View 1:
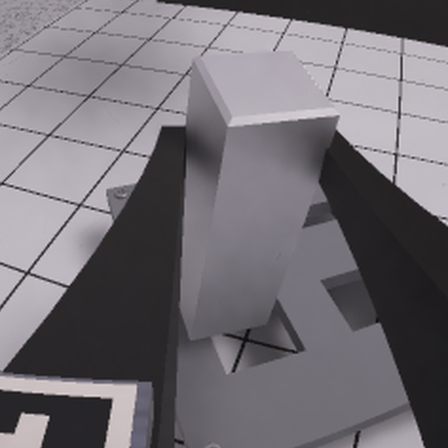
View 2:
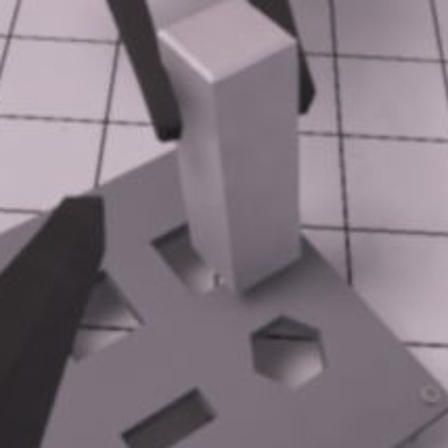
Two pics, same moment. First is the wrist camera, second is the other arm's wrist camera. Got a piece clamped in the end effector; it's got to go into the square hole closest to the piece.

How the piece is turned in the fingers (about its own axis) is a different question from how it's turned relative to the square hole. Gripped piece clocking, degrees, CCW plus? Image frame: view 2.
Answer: +16°
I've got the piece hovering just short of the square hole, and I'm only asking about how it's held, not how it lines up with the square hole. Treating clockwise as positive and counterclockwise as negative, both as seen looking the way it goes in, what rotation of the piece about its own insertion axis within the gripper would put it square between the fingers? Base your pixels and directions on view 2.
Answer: 16°
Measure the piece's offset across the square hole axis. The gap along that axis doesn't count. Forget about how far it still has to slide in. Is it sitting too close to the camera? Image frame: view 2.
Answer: Yes
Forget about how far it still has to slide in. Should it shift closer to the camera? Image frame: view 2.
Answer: No
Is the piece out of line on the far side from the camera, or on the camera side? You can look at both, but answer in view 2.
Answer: On the camera side, 3.1 mm.
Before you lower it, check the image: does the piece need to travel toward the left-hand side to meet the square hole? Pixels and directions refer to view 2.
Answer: Yes
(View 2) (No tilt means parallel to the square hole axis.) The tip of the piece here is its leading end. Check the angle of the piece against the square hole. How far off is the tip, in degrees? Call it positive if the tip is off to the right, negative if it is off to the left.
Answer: +7°
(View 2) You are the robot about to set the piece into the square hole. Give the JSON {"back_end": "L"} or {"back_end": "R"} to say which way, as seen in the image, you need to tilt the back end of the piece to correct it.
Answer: {"back_end": "R"}
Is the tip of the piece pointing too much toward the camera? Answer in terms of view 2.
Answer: Yes
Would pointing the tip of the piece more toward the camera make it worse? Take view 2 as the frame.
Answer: Yes
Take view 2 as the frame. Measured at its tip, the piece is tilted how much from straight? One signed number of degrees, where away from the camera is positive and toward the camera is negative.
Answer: -4°
